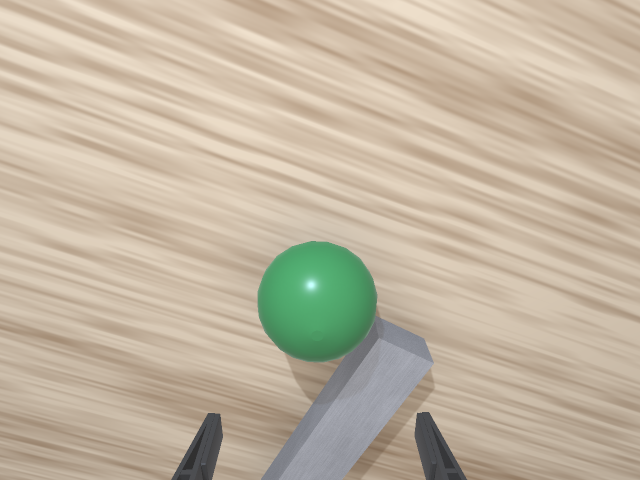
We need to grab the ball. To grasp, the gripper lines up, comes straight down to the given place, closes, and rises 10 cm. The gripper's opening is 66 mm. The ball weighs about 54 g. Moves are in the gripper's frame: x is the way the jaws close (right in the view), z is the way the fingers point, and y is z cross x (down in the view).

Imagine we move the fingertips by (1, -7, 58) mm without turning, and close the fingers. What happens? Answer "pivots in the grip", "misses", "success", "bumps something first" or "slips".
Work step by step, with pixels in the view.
Open fingertips: (249, 314) and (390, 313)
Their height above the table: 32 mm
Way in: clear.
The fingers overlap it by 24 mm from their tips.
Width at the pads: 54 mm
Once gripped, the pads press on it about 10° from head-on.
Weight: about 54 g
Center of mass: (317, 300), 5 mm horizontally from the middle of where it's gripped
The pads can hold that.
Answer: success

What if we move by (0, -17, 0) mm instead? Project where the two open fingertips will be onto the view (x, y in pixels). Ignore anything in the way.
(217, 384) and (419, 383)

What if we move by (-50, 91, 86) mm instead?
(184, 425) and (291, 424)

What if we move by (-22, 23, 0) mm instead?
(168, 473) and (350, 472)

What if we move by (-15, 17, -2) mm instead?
(182, 466) and (369, 464)

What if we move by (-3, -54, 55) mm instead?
(231, 220) and (390, 220)

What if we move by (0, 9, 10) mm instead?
(230, 420) and (407, 419)

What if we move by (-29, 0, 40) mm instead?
(175, 351) and (328, 351)
